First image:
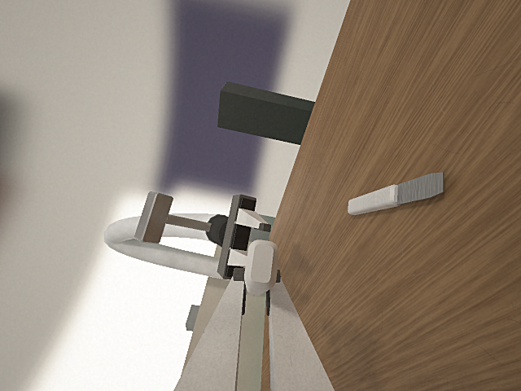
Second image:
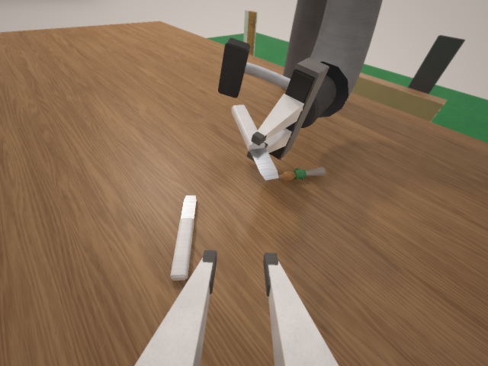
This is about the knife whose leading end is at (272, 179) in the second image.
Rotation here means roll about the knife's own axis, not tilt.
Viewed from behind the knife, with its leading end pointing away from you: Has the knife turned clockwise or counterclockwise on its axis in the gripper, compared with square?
clockwise

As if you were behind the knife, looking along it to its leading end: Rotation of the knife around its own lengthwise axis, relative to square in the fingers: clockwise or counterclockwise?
clockwise

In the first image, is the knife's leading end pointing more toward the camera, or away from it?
away

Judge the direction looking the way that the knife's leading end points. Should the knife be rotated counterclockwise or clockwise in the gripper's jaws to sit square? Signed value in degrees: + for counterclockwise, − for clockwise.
6.0
